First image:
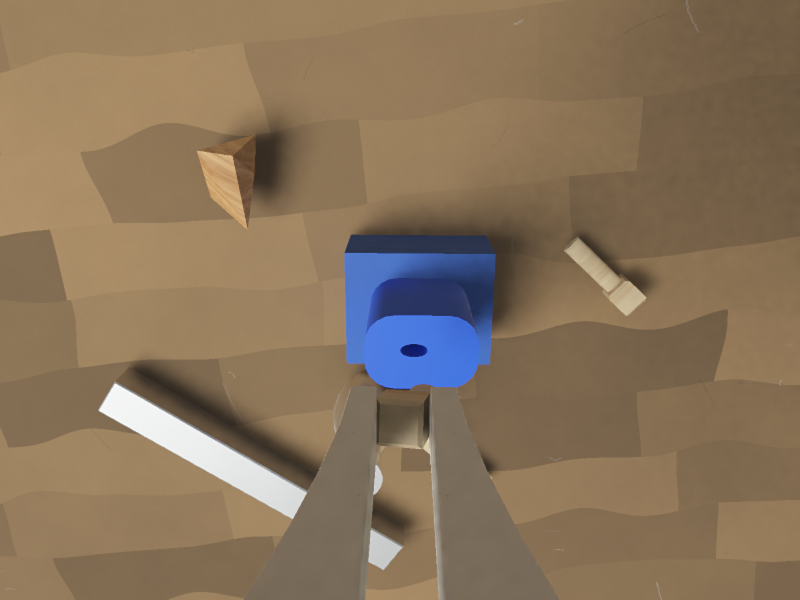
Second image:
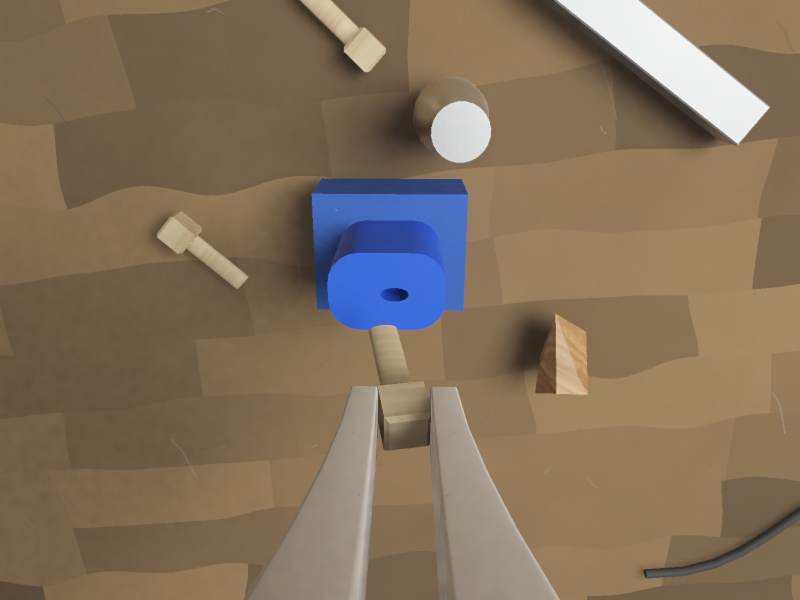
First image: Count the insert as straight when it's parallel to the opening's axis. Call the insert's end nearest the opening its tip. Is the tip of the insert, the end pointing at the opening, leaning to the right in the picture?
Yes

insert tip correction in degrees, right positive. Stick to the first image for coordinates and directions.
-10

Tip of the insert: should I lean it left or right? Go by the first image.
Left.

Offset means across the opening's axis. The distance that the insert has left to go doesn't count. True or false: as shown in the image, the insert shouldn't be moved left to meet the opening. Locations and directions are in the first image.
False

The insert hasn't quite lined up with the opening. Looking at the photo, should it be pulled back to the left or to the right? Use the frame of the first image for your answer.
It should be pulled back to the left.

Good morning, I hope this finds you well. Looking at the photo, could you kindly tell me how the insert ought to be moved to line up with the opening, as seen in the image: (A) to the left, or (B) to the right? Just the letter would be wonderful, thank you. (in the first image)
A

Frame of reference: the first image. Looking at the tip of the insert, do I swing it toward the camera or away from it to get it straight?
Toward

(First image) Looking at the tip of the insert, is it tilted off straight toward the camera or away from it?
Away
